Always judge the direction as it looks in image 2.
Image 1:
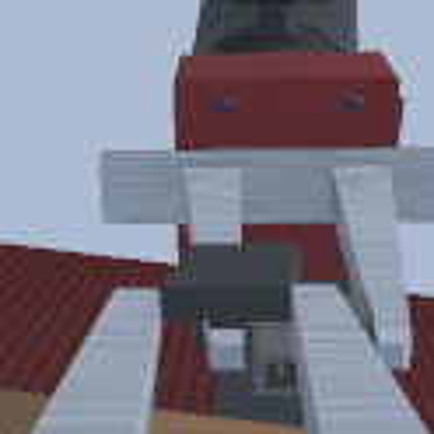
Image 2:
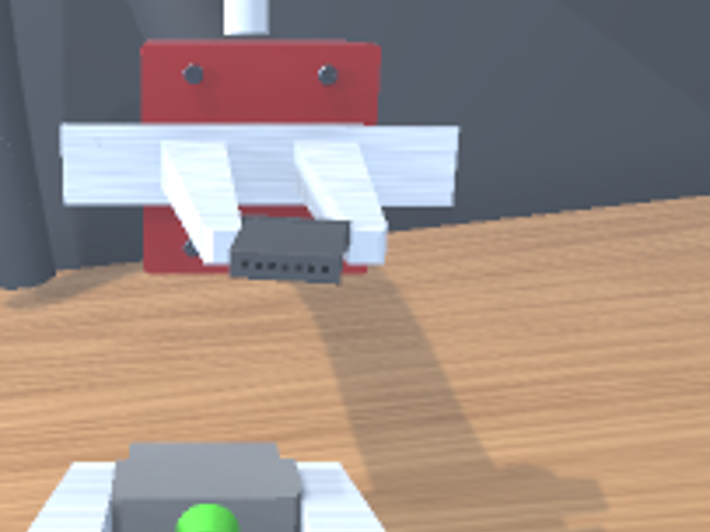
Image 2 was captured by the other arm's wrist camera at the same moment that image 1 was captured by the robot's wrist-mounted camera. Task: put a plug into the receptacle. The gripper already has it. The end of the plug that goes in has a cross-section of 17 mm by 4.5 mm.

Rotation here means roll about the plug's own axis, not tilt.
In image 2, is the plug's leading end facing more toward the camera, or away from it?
toward
